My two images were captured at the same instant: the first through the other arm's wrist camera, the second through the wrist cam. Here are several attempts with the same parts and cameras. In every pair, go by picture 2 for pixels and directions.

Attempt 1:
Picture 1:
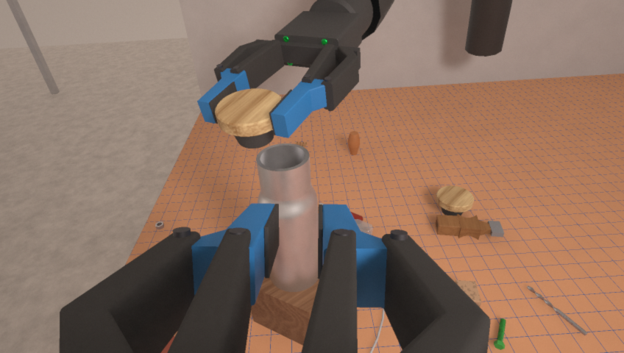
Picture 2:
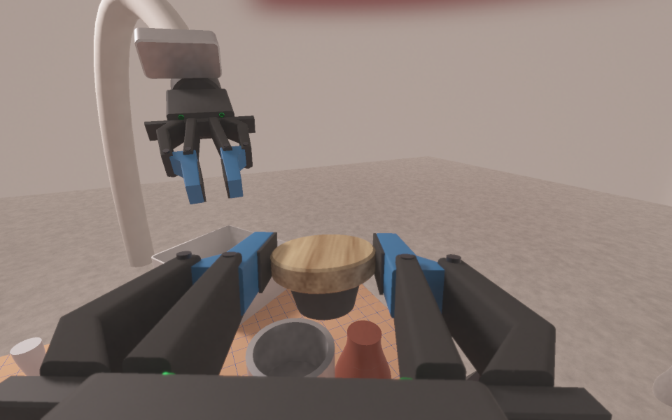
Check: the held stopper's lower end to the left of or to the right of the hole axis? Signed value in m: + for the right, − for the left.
0.016

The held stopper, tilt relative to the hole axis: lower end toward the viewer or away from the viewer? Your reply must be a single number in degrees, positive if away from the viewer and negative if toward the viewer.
-7.9

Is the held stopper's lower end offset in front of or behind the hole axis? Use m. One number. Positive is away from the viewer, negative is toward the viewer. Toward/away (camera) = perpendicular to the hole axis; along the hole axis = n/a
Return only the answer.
0.006
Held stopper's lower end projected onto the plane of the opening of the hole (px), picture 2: (326, 334)
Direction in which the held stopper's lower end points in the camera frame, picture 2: [0.05, 0.98, 0.21]

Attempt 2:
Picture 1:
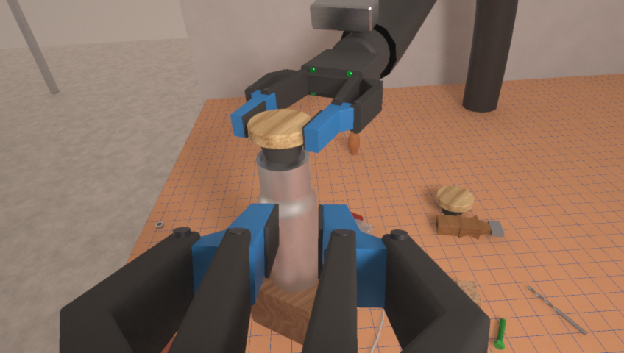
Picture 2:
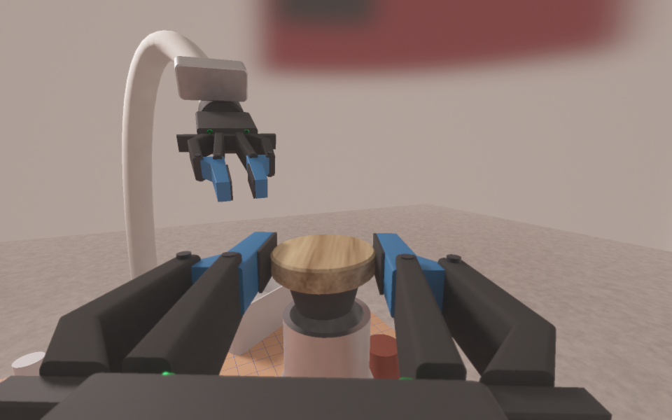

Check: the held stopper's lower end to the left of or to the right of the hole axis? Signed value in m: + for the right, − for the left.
-0.001

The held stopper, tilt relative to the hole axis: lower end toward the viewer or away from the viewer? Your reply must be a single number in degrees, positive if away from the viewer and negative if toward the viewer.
2.0

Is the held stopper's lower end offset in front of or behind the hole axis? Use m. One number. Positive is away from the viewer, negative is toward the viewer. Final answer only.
0.002
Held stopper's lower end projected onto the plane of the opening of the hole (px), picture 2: (324, 309)
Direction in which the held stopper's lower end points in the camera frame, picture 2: [0.01, 0.98, 0.21]

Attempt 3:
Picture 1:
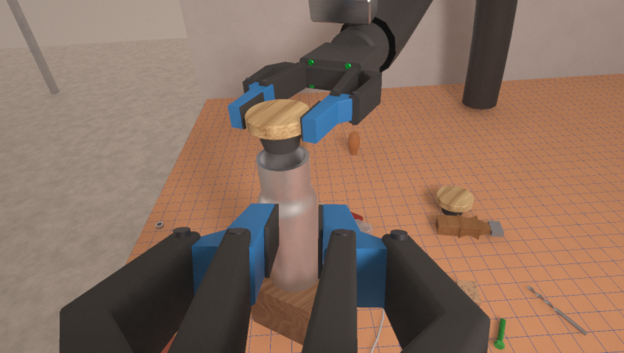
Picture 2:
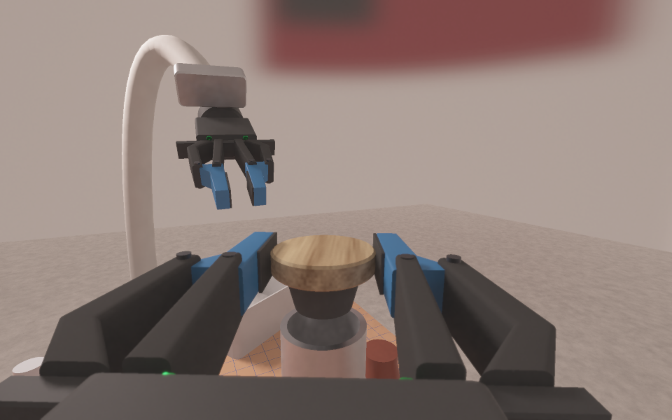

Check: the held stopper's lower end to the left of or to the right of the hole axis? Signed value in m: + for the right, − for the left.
0.000

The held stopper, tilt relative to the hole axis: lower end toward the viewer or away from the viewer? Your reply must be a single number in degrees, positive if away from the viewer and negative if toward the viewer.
0.0

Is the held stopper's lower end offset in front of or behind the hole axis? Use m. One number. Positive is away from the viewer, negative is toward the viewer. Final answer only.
0.000
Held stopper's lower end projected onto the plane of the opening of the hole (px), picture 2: (323, 322)
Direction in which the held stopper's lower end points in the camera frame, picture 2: [-0.01, 0.98, 0.18]

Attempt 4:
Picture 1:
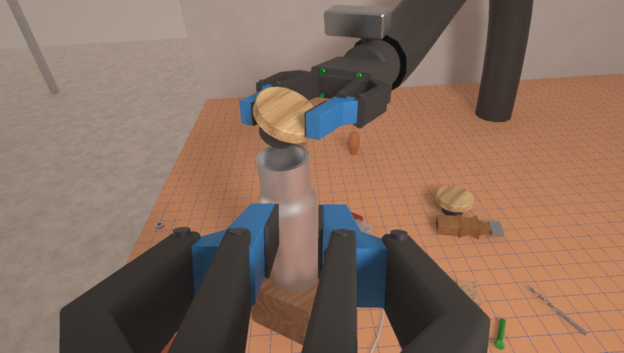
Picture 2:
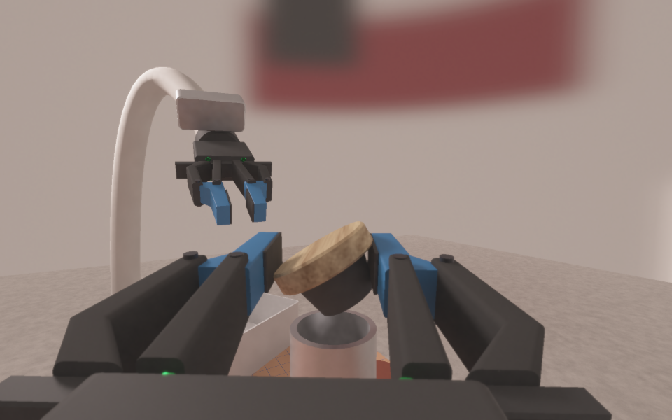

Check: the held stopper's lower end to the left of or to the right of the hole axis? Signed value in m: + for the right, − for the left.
0.006

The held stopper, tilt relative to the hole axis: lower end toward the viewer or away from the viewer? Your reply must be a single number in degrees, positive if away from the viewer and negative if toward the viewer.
0.0

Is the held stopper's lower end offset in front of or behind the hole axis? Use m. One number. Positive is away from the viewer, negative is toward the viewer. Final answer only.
-0.003
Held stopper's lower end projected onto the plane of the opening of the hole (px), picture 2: (347, 329)
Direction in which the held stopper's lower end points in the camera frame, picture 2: [0.50, 0.86, 0.05]

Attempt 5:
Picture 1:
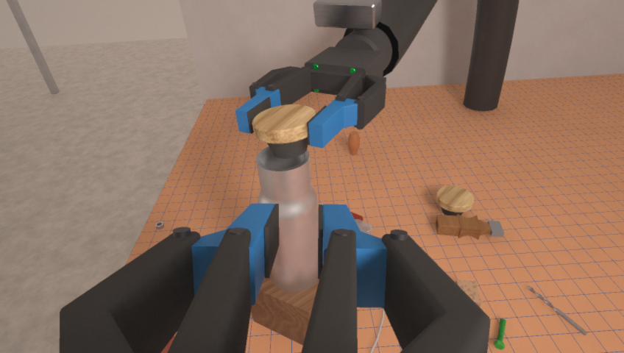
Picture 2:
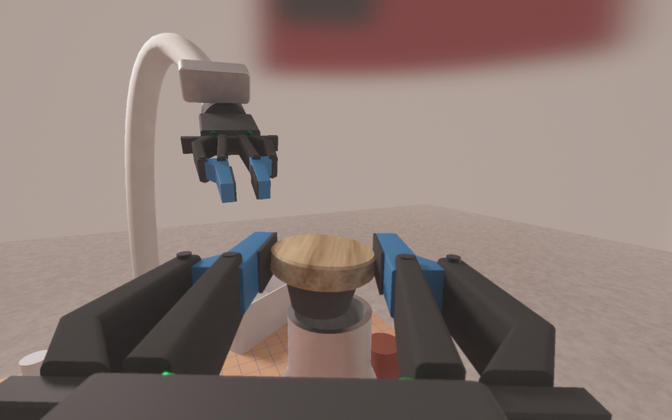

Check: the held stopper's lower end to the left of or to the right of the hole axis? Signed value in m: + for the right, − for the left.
-0.004

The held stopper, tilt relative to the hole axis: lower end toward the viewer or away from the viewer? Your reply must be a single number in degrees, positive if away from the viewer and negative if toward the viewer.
0.3

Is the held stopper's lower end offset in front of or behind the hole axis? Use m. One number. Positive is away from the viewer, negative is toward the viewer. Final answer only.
-0.003
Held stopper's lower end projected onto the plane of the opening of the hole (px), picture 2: (320, 313)
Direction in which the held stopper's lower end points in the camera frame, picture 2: [-0.08, 0.98, 0.18]

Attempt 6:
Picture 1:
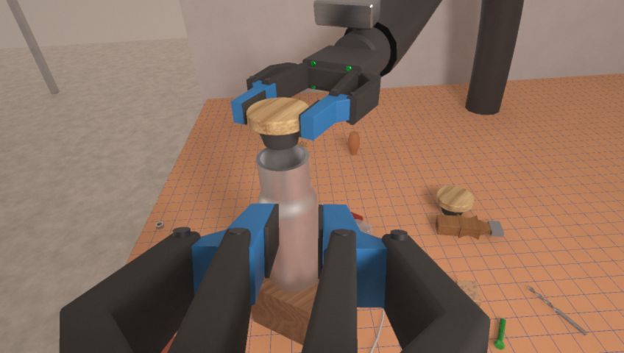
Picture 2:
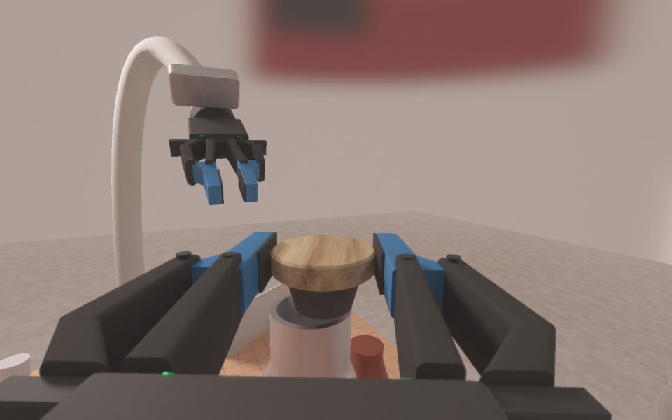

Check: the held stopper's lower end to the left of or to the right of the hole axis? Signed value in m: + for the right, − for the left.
0.006

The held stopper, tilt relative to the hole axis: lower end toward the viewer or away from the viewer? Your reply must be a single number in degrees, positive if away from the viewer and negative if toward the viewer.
1.2

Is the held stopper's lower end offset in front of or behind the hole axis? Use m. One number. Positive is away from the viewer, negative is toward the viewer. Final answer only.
-0.009
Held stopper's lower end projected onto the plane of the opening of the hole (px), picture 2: (323, 317)
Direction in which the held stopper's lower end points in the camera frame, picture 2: [-0.01, 0.98, 0.18]
